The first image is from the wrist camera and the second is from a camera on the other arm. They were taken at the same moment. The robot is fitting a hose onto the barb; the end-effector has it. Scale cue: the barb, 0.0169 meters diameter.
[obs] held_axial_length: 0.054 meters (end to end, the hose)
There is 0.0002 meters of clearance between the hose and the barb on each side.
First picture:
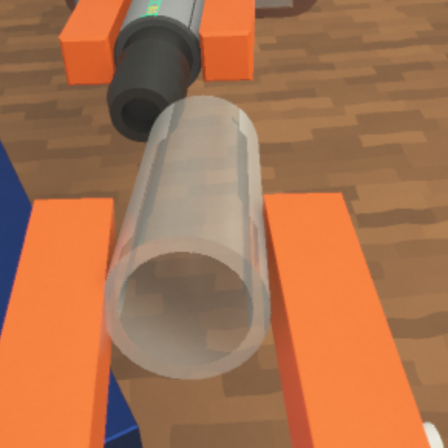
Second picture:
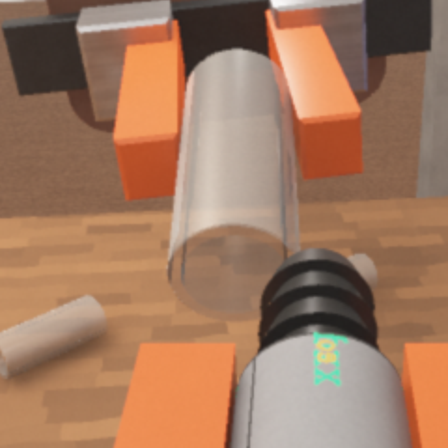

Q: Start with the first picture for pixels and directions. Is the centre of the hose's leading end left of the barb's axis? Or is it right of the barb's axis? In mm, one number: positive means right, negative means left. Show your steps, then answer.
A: Leading end at [203, 147], barb at [141, 115]
Gap along the axis ≈ 7.4 mm
Pushed straight on, it lands at [206, 127]
Its miss has a component of 65.6 px right
Scale that way ≈ 4.87 px/mm
Offset = 65.6 / 4.87 = 13.5 mm
So: +13.5
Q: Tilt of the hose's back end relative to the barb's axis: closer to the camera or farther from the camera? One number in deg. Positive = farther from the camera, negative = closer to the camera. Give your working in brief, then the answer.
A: Leading end at [203, 147]
50 mm back along its center line: [187, 291]
If it were straight, that would be at [177, 344]
The difference has a component of 49.4 px closer to the camera
At about 5.22 px/mm, that's 49.4 / 5.22 = 9.5 mm
Its back end leans asin(9.5 / 50) = 11° that way, so its leading end points farther from the camera
So: -11
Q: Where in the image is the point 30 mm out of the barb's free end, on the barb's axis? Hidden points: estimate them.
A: [116, 205]
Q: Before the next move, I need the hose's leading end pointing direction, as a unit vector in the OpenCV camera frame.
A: [0.07, -0.36, 0.93]
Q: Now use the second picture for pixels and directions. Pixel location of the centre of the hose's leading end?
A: [234, 276]
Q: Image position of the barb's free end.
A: [316, 285]
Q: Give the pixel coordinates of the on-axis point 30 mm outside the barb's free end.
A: [314, 195]
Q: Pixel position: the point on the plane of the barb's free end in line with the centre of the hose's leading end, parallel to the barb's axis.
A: [231, 301]
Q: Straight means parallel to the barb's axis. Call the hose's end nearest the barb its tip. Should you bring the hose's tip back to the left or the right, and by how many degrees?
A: The left, 3°
